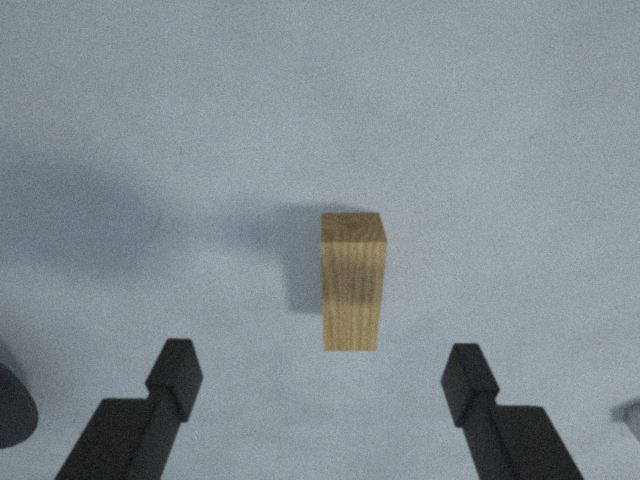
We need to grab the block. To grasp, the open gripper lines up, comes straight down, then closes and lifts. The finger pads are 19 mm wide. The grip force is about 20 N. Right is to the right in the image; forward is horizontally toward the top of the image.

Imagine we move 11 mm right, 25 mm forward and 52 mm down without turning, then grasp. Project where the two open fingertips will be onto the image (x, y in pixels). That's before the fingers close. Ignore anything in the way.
(249, 222) and (446, 225)

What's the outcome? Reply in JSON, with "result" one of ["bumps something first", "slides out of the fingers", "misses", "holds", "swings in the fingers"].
{"result": "holds"}

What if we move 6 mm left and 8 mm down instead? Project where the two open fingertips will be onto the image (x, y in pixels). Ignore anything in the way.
(189, 340) and (422, 344)
